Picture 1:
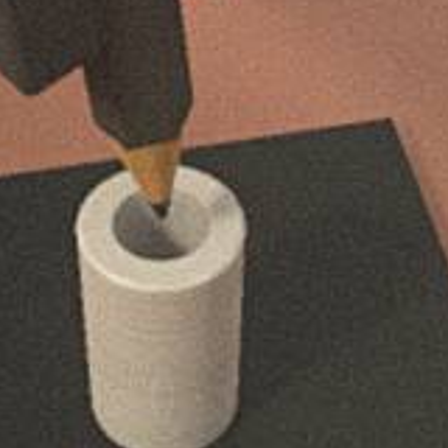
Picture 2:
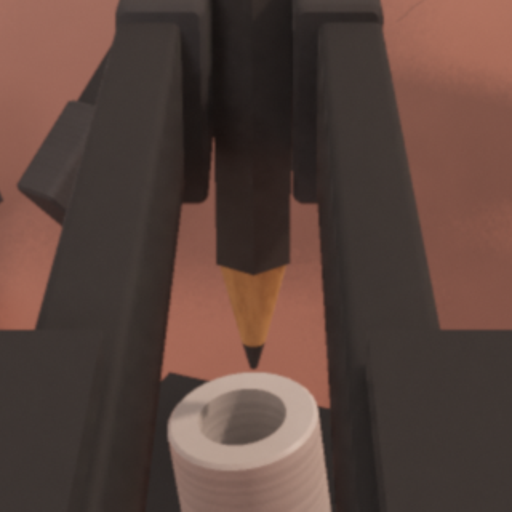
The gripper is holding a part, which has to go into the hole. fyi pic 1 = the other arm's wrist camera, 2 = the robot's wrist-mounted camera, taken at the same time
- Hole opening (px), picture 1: (160, 223)
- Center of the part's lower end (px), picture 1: (162, 216)
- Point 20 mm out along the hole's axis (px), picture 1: (157, 62)
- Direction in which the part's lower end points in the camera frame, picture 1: [0.09, 0.49, 0.87]
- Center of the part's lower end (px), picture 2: (253, 367)
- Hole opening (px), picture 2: (242, 416)
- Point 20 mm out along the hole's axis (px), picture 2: (216, 252)
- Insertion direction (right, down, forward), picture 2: [0.12, 0.92, 0.37]
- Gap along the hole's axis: 4.3 mm
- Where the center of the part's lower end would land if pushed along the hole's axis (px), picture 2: (258, 400)
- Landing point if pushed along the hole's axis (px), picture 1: (162, 247)
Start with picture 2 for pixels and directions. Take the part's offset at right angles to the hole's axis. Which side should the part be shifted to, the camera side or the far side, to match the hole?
The camera side, 2.2 mm.
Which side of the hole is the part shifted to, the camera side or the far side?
The far side, 2.2 mm.
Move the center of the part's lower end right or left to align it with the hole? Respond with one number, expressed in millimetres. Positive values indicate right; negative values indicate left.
-2.0
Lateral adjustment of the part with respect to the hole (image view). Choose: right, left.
Left
